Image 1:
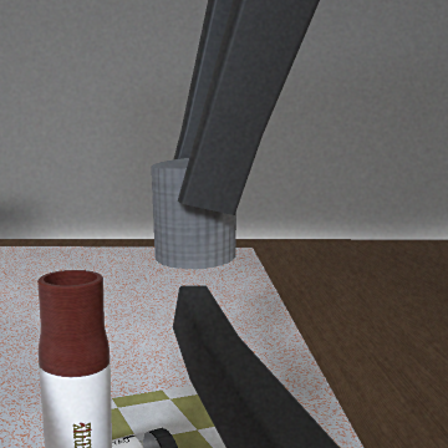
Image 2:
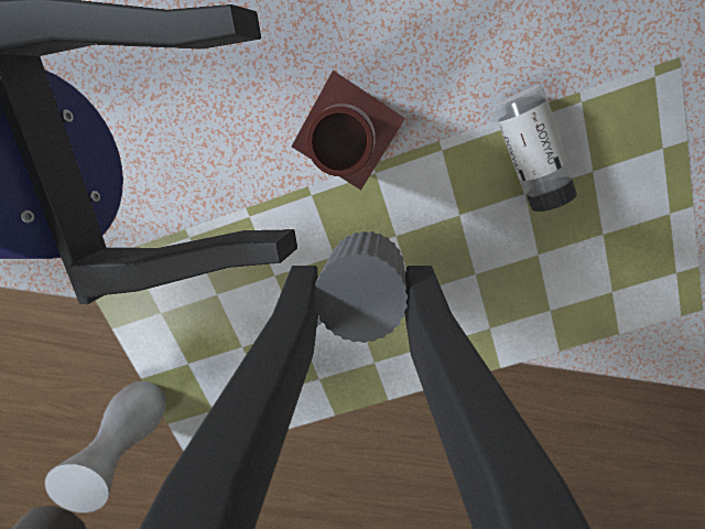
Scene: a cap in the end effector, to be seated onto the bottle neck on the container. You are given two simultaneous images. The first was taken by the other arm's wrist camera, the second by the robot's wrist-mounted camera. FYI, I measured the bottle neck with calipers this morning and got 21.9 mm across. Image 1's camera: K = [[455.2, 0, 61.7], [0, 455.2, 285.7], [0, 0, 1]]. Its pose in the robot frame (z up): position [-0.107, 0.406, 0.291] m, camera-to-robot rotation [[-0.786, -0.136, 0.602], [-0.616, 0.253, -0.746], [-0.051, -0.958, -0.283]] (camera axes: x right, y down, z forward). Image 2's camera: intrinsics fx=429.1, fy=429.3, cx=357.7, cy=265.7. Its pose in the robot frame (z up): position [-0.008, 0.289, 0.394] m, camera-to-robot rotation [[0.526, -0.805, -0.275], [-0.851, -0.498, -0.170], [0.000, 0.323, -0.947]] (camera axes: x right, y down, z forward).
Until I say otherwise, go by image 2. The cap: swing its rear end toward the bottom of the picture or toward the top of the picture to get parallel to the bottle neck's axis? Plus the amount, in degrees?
Down, 3°
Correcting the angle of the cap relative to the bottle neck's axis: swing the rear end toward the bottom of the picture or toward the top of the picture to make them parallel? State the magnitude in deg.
Down, 3°
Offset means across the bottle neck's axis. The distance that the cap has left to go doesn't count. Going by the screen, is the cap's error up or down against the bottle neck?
The error is down on the screen.
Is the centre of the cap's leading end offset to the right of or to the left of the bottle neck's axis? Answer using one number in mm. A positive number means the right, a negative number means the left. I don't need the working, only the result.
8.9
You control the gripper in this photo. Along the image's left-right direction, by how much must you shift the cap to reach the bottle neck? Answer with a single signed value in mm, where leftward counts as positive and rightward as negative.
+8.9 mm
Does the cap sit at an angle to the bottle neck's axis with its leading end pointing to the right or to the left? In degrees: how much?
Right, 4°
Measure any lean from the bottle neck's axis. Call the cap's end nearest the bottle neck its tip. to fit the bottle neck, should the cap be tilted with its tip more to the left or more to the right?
left
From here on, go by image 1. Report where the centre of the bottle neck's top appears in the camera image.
[70, 277]
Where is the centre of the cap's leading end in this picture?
[194, 256]
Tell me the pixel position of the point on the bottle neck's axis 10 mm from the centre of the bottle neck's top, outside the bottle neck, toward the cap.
[68, 248]
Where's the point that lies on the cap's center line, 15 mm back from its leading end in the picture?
[193, 212]
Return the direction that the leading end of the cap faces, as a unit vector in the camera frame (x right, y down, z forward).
[0.11, 0.93, 0.35]
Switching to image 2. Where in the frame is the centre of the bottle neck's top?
[339, 142]
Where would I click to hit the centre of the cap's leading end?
[366, 268]
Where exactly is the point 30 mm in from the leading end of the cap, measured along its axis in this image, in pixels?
[360, 298]
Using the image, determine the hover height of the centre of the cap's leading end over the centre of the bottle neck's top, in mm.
4.2 mm
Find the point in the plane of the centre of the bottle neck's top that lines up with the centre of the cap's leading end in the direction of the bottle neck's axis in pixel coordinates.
[366, 264]
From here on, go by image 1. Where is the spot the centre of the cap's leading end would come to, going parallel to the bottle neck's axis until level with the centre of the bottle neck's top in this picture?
[194, 268]
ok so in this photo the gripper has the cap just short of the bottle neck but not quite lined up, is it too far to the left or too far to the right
too far to the right
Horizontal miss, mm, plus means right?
41.1 mm
